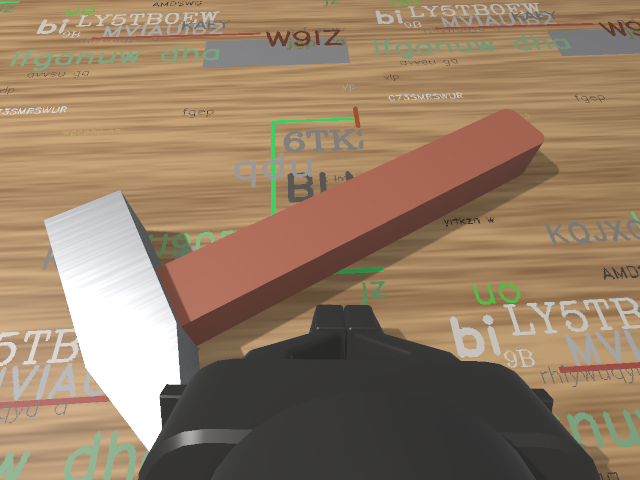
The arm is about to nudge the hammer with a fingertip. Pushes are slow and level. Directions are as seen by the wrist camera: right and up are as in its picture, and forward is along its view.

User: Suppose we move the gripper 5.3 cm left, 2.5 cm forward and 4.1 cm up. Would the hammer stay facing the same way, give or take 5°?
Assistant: No

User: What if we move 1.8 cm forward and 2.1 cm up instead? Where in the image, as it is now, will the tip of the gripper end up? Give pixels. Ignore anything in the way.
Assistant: (341, 274)

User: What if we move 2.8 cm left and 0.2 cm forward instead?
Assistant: (273, 327)

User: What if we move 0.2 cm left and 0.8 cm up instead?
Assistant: (338, 308)
